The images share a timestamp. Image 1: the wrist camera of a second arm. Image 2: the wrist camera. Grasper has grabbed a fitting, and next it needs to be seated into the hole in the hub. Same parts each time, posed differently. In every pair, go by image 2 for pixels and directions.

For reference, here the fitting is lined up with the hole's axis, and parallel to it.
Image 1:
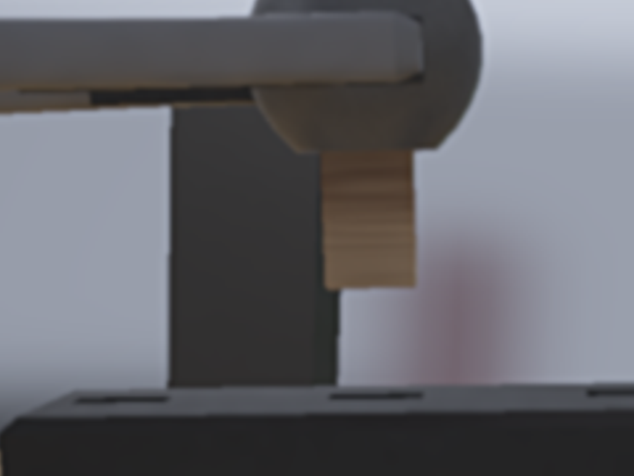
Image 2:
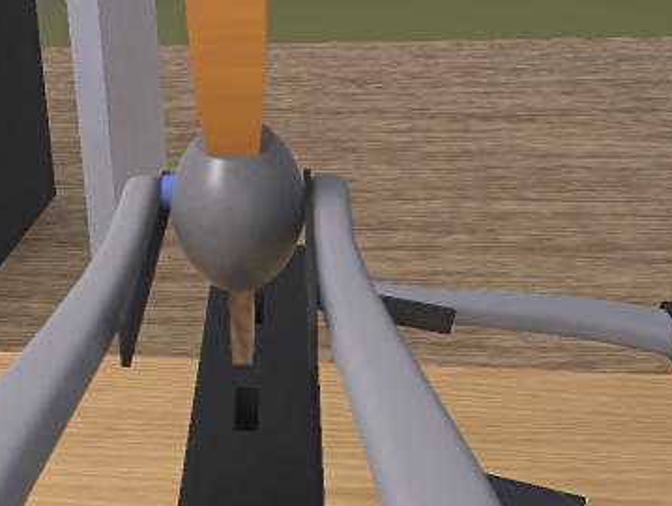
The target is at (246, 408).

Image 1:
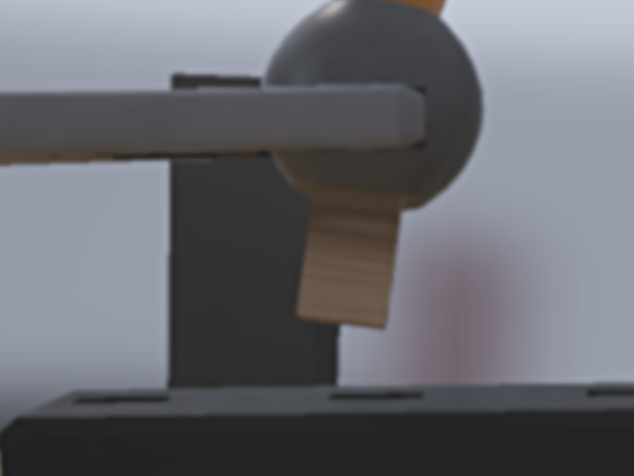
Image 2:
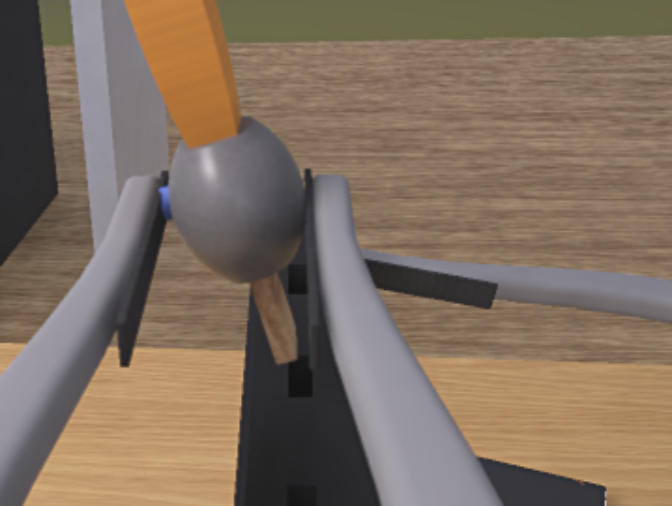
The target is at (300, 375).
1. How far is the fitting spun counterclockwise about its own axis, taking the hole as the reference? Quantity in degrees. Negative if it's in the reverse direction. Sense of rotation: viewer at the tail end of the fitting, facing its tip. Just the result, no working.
+1.2
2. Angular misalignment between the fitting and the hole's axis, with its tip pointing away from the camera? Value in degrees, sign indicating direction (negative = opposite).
-8.3
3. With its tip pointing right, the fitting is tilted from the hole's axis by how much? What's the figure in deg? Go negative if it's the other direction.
+15.8
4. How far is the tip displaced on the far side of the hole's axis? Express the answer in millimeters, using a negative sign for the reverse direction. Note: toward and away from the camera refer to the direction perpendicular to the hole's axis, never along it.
-3.5
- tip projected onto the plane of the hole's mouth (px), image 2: (288, 390)
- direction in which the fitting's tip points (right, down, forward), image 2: [0.31, 0.94, 0.18]
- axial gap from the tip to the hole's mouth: 7.4 mm

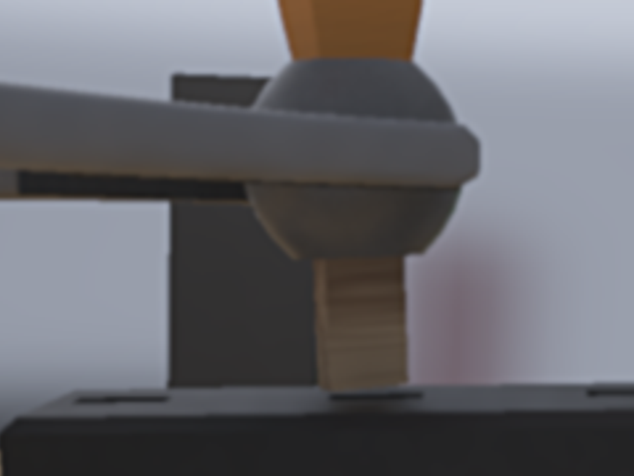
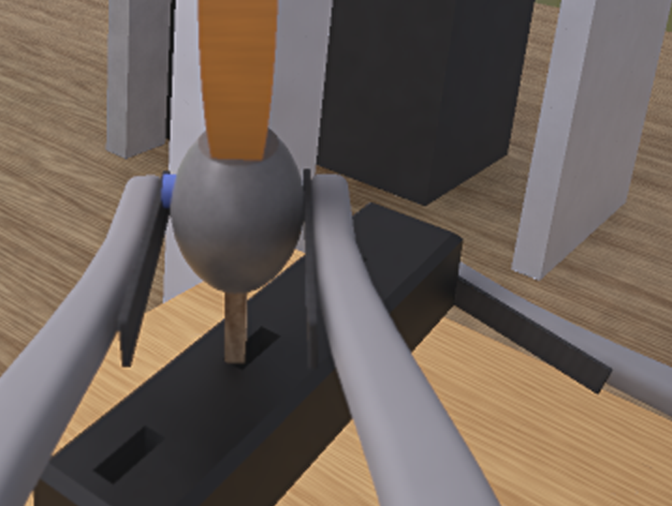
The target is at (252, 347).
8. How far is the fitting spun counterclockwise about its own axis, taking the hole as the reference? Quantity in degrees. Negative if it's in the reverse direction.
+33.4
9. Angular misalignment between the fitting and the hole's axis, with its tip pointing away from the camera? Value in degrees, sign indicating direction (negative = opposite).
-0.6
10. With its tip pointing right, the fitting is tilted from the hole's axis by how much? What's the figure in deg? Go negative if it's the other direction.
+1.2
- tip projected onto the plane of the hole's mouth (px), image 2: (235, 347)
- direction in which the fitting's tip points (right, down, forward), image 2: [0.00, 0.92, 0.39]
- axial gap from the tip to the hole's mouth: 0.7 mm

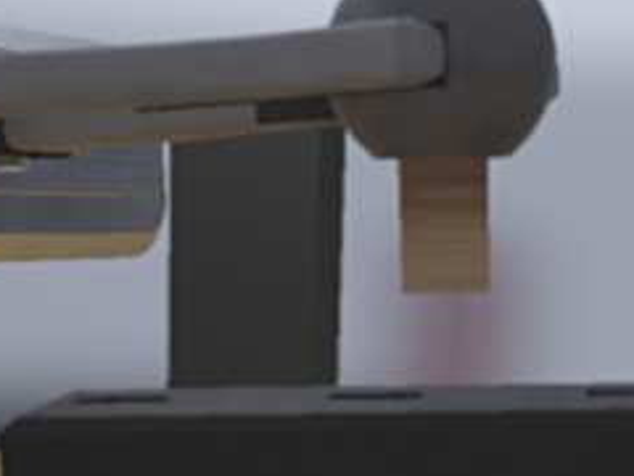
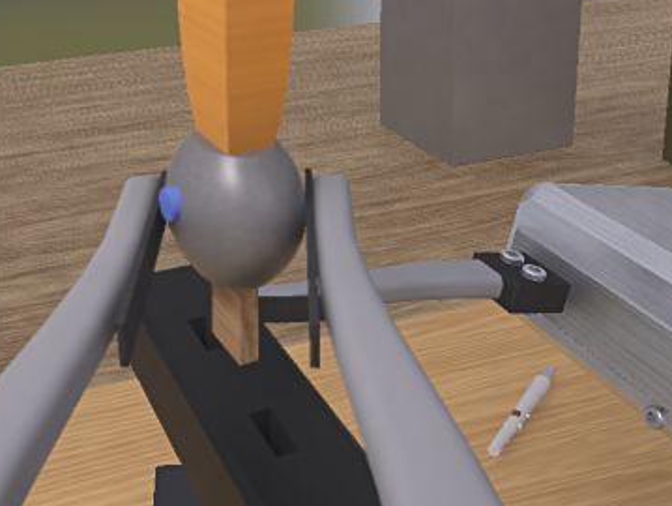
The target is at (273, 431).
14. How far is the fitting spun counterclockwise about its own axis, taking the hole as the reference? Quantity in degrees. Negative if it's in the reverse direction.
+3.9
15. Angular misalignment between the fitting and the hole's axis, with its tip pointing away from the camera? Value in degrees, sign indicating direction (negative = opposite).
0.0
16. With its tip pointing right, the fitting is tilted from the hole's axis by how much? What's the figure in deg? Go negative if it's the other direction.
0.0
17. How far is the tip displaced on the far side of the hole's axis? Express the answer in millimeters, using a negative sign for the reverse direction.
+5.5
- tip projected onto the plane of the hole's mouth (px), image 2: (235, 405)
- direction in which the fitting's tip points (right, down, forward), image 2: [0.01, 0.94, 0.33]
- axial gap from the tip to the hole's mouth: 10.2 mm

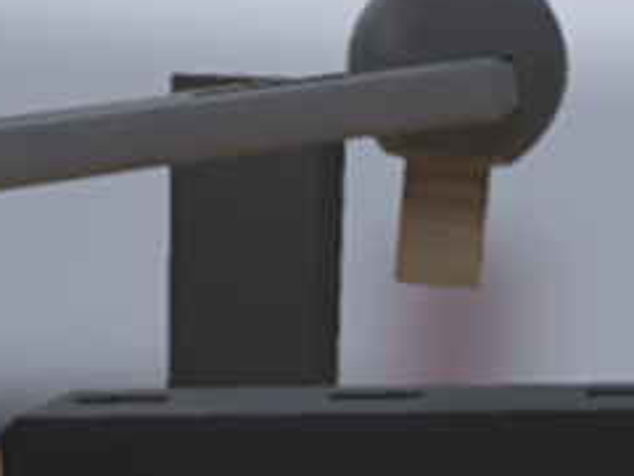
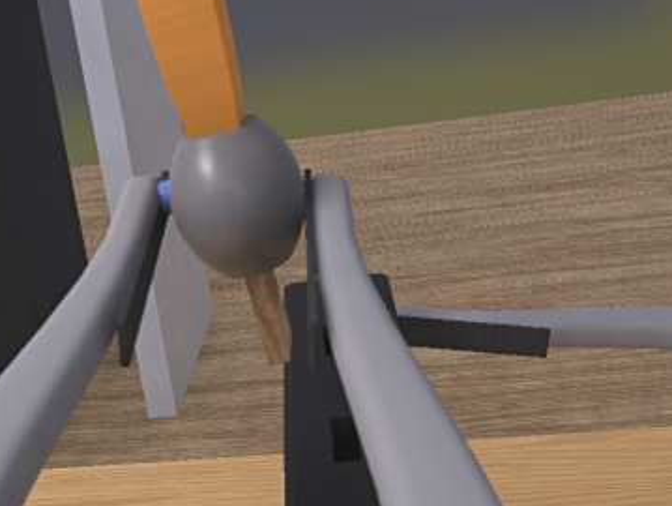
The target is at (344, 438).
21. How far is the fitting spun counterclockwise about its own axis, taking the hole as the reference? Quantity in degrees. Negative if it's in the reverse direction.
-0.9
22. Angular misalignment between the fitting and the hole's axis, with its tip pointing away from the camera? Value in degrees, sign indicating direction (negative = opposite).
-6.6
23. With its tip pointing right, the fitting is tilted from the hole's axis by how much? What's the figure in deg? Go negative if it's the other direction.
+6.6
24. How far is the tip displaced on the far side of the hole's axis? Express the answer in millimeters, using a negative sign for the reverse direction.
+6.4
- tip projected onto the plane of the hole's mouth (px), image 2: (291, 417)
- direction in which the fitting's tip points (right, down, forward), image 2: [0.27, 0.96, 0.11]
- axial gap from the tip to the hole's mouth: 10.5 mm
